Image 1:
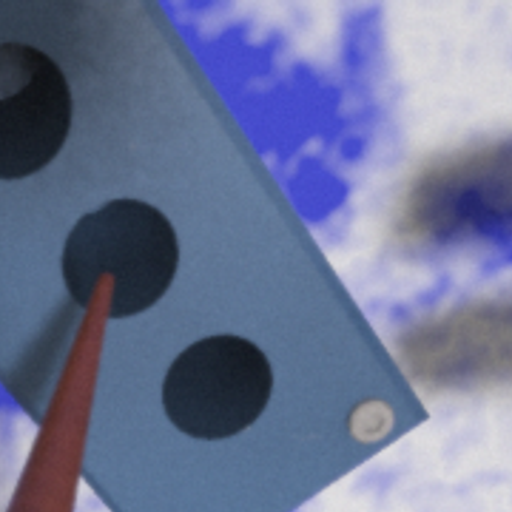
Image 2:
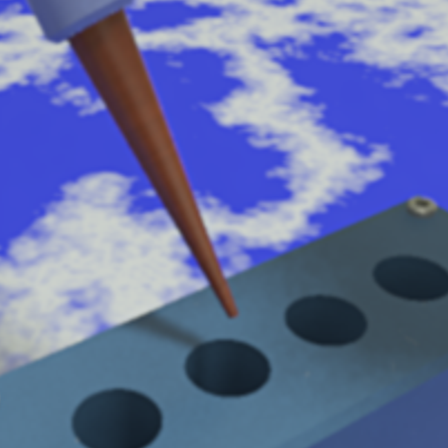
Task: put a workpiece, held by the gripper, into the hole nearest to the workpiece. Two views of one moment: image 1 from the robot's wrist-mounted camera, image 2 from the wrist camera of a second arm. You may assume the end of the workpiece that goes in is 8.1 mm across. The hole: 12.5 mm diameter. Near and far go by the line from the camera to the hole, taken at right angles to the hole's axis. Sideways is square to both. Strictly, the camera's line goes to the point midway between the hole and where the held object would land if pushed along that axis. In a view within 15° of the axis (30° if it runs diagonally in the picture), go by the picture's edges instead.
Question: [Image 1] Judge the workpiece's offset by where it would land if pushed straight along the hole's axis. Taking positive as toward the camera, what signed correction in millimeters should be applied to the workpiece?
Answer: -1.2 mm

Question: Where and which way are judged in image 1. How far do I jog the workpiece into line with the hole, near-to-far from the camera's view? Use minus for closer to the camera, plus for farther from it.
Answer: +1.2 mm

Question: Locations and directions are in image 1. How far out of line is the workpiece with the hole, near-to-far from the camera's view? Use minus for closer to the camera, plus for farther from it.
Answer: -1.2 mm

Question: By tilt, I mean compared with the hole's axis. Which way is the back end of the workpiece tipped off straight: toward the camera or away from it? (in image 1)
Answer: The back end is tipped away from the camera.

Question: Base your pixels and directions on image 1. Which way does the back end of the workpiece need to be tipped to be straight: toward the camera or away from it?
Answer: The back end needs to be tipped toward the camera.

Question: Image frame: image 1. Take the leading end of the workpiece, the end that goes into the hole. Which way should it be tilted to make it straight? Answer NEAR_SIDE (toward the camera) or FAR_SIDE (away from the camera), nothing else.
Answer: FAR_SIDE

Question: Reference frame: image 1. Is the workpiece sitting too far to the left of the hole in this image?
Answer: Yes

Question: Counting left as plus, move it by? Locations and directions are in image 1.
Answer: -2.0 mm

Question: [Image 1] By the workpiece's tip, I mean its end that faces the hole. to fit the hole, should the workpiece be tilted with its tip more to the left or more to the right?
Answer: left

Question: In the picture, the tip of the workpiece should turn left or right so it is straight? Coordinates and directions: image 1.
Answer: left
